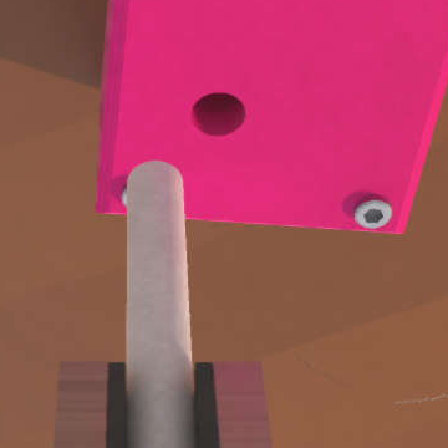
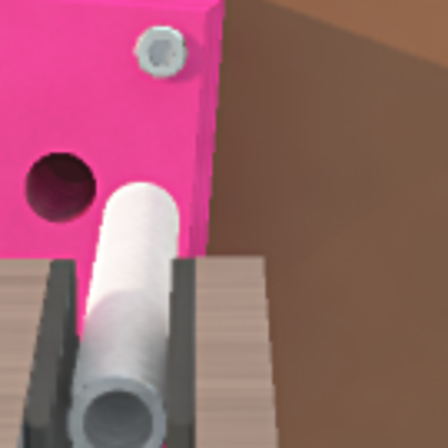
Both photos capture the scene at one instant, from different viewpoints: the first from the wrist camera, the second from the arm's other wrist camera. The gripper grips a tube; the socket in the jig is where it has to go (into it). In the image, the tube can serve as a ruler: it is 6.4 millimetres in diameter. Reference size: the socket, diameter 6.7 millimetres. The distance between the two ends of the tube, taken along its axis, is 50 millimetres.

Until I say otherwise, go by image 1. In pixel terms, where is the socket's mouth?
(218, 114)
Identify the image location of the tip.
(155, 184)
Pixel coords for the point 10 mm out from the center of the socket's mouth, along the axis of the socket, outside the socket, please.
(221, 166)
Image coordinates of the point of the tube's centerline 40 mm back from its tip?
(160, 427)
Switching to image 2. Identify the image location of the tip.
(141, 219)
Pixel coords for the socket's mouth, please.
(60, 187)
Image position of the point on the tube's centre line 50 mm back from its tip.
(117, 422)
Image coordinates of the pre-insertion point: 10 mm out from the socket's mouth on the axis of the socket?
(53, 203)
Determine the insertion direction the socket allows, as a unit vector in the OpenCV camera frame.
[0.01, -0.05, 1.00]
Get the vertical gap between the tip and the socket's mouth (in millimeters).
14.2 mm
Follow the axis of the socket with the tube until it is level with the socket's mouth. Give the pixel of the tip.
(144, 195)
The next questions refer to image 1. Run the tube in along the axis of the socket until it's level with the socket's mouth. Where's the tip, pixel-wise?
(154, 109)
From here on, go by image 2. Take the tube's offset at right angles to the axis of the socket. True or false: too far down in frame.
True
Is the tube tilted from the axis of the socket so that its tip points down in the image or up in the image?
up
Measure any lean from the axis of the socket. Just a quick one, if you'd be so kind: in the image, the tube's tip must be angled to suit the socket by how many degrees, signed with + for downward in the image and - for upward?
+6°
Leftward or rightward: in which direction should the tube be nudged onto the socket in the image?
Leftward
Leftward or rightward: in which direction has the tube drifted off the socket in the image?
Rightward
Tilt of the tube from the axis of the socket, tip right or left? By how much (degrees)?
0 degrees
